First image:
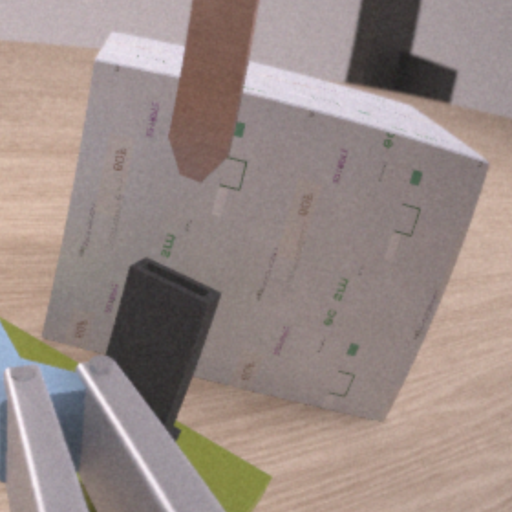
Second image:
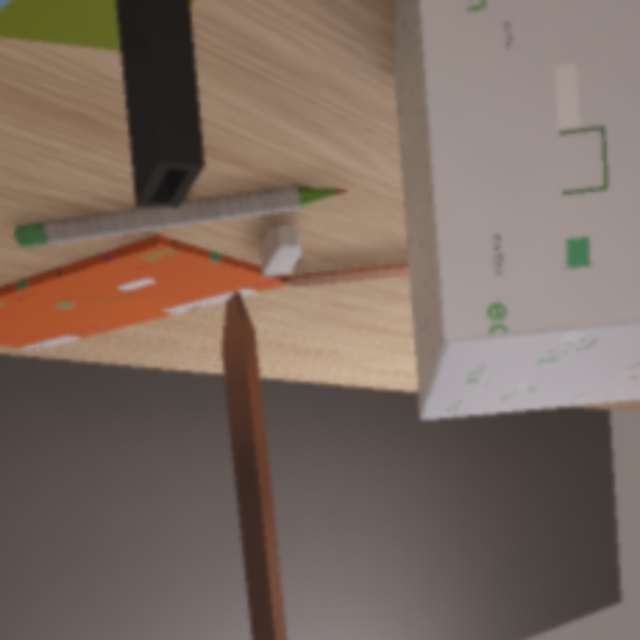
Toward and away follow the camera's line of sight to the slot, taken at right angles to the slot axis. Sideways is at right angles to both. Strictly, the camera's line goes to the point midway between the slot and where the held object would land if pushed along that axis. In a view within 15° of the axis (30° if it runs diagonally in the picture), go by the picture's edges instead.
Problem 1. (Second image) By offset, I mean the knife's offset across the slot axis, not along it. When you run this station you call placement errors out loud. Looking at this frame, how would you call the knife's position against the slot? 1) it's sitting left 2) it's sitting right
2
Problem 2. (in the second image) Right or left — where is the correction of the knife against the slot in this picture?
Left
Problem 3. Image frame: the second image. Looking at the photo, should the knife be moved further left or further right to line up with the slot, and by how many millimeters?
Further left, 9.9 mm
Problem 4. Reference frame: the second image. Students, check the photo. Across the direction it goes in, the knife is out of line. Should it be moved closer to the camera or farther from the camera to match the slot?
Farther
